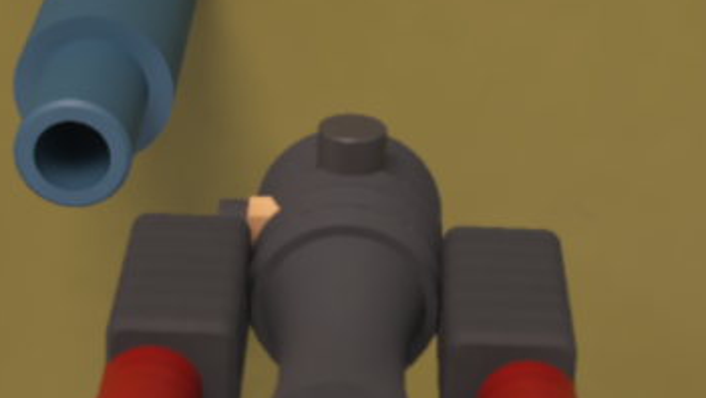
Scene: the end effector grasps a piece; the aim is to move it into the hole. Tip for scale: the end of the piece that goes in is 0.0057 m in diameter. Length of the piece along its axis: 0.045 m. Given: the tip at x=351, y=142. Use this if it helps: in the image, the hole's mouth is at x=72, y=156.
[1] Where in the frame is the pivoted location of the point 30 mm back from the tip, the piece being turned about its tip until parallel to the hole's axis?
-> x=343, y=333
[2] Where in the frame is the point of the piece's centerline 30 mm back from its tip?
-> x=343, y=333
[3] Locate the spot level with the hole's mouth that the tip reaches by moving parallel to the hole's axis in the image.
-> x=353, y=117
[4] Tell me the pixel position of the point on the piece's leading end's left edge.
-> x=324, y=137
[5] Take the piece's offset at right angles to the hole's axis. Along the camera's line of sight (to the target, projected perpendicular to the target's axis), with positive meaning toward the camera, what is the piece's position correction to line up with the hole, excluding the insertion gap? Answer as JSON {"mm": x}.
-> {"mm": -7.5}
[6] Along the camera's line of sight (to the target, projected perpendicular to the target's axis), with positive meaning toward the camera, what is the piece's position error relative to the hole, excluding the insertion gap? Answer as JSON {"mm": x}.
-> {"mm": 7.5}
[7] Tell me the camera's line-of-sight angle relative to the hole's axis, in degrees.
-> 25 degrees
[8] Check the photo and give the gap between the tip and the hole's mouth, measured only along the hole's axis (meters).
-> 0.0048 m
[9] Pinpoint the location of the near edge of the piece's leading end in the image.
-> x=357, y=116
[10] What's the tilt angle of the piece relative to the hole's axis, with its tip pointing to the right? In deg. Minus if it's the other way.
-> 0
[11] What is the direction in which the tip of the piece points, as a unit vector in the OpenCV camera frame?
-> [-0.03, -0.39, 0.92]
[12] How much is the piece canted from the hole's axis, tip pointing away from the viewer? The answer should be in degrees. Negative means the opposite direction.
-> 0
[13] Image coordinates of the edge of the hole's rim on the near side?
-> x=77, y=121
